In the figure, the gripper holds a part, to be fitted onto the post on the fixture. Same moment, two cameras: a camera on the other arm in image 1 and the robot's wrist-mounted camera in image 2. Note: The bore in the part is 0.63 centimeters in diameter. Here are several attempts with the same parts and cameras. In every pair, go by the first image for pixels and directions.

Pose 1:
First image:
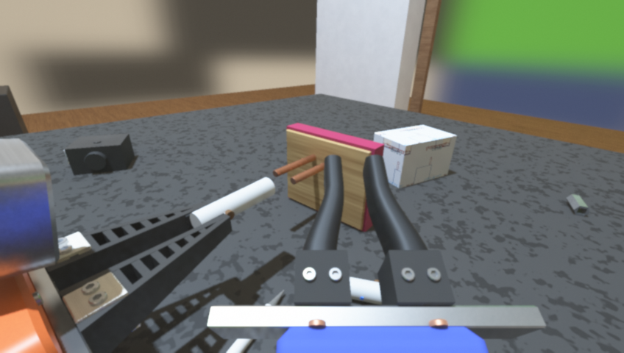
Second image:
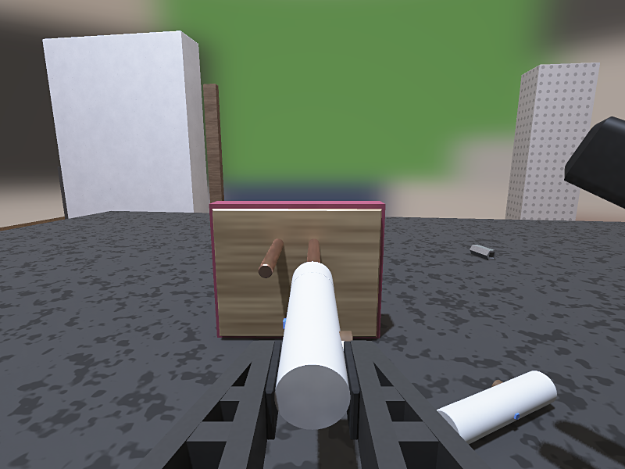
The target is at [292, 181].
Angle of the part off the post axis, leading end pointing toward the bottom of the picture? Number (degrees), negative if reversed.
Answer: -2
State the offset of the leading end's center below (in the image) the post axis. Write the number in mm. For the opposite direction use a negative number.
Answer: -4
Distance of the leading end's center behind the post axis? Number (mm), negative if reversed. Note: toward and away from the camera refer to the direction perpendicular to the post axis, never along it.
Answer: -3
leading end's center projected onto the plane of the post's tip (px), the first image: [292, 175]
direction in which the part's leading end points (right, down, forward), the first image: [0.63, -0.36, 0.69]

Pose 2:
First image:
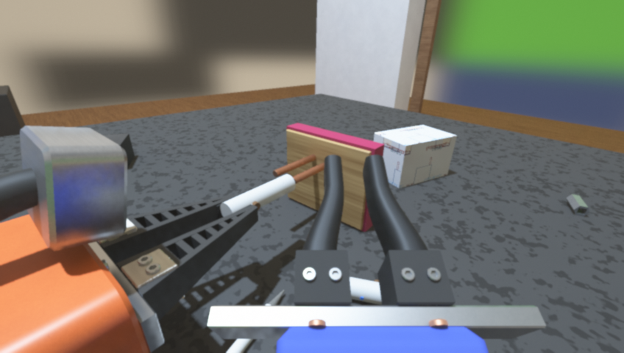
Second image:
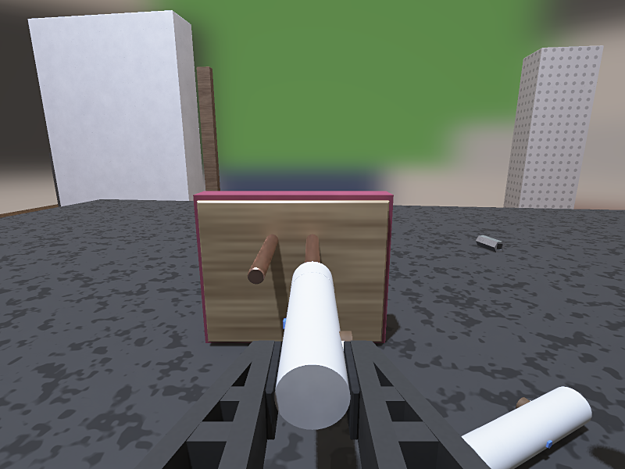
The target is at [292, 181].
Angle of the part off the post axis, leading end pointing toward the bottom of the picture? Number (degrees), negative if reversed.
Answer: 0
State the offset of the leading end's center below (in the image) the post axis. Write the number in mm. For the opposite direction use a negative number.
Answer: 0
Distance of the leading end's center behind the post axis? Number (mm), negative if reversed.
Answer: 0
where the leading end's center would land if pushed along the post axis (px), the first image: [292, 181]
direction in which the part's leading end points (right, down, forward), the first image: [0.64, -0.32, 0.70]

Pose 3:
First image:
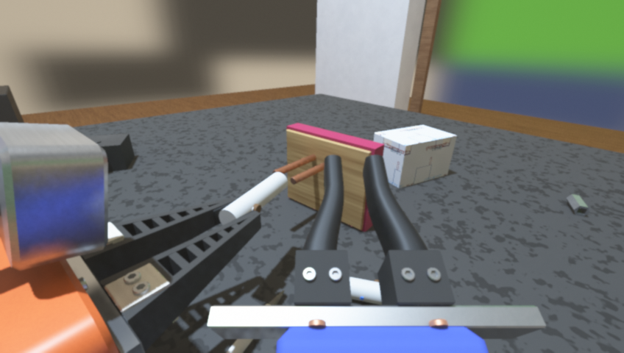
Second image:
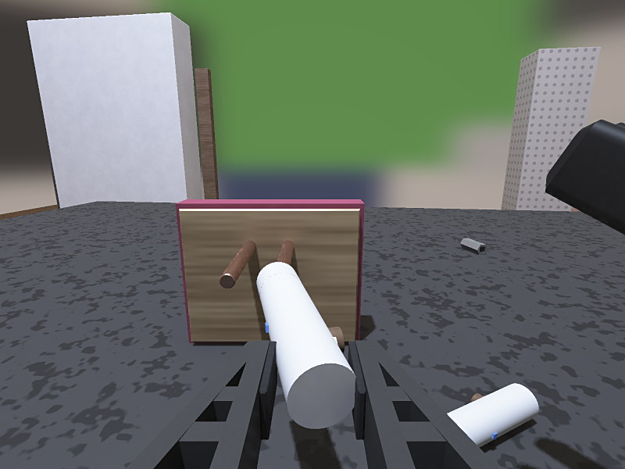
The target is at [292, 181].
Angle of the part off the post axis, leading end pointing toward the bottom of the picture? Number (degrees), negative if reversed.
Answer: -8
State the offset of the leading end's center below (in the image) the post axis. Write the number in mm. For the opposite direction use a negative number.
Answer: -4
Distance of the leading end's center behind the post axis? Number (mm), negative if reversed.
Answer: -4
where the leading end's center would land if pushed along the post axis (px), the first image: [293, 174]
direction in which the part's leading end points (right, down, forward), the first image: [0.43, -0.39, 0.82]

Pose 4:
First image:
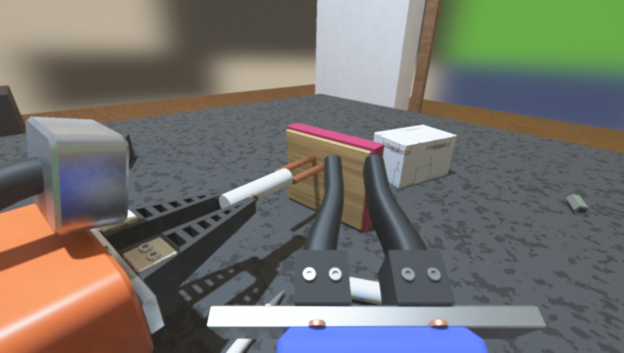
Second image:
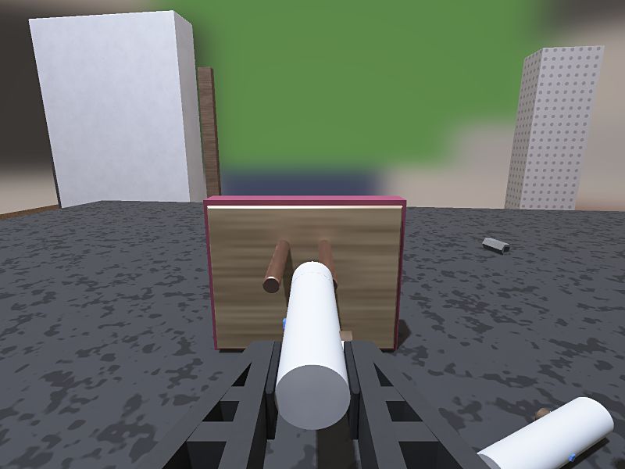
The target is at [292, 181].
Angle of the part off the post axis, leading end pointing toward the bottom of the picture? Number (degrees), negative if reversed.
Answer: 0
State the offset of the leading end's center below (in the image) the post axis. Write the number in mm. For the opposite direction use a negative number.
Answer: -5
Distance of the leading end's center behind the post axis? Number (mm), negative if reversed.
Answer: +3
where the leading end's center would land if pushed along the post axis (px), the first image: [287, 176]
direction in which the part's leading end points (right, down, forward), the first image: [0.64, -0.32, 0.70]

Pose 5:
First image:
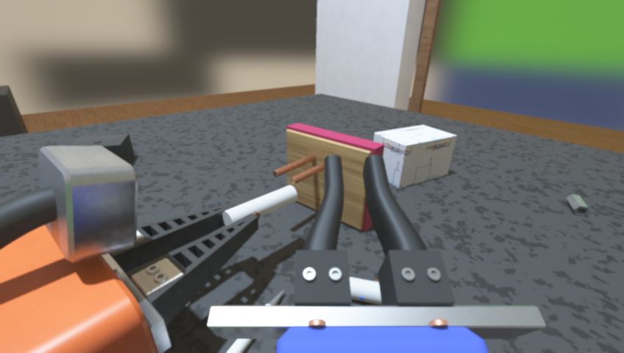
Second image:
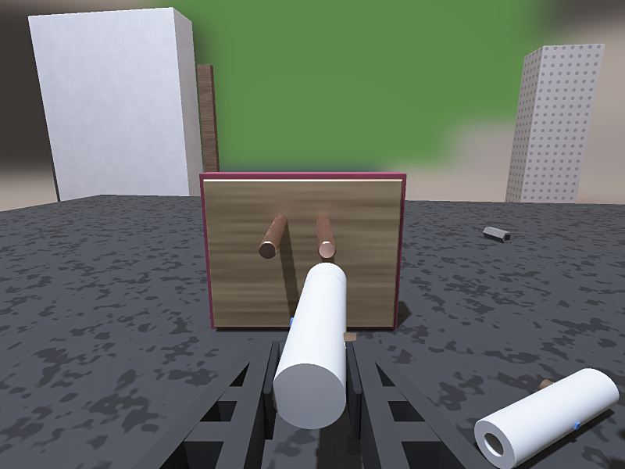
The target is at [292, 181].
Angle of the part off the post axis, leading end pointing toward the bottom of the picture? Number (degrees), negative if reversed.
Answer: +4
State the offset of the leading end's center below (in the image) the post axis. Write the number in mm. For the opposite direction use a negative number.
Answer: +8
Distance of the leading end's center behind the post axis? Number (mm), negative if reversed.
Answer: +7
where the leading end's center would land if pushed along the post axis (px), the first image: [292, 193]
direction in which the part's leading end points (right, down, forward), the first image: [0.71, -0.28, 0.65]
